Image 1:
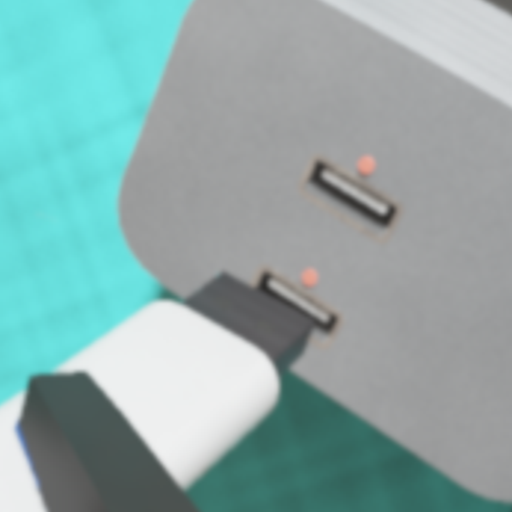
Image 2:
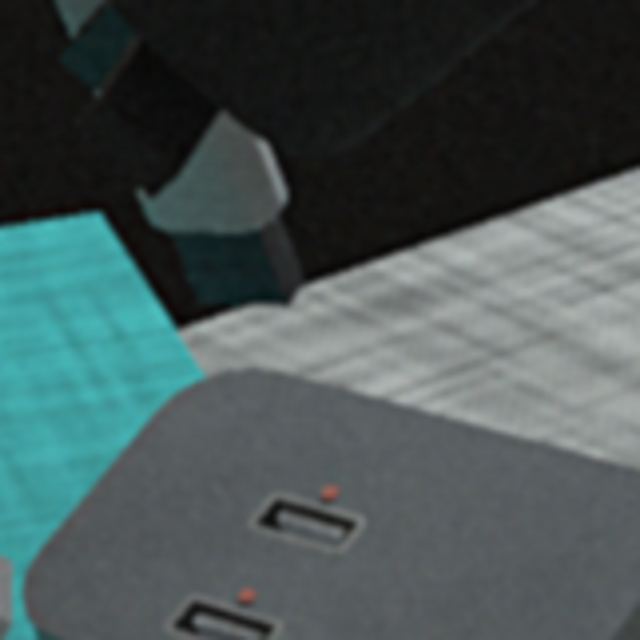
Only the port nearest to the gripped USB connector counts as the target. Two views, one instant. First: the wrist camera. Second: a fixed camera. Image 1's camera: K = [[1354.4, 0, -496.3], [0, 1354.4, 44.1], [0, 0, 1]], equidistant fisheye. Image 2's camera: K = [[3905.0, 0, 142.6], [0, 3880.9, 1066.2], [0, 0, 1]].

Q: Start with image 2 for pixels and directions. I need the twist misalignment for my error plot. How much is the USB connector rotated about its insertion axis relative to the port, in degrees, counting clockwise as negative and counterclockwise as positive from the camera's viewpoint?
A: 9°
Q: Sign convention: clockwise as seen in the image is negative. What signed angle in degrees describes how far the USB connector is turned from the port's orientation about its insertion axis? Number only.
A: 9
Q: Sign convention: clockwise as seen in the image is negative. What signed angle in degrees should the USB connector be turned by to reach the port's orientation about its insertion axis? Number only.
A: -9
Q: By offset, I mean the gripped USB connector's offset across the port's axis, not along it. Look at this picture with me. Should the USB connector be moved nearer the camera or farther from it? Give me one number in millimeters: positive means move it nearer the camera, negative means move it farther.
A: +1.2 mm
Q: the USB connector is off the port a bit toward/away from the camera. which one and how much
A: away, 1.2 mm
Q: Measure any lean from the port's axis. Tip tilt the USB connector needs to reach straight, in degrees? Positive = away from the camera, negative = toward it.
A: +5°
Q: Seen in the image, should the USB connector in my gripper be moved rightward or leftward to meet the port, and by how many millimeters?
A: Leftward, 2.4 mm
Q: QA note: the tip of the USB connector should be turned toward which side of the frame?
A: Left
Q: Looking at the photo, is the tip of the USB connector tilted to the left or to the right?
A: To the right.
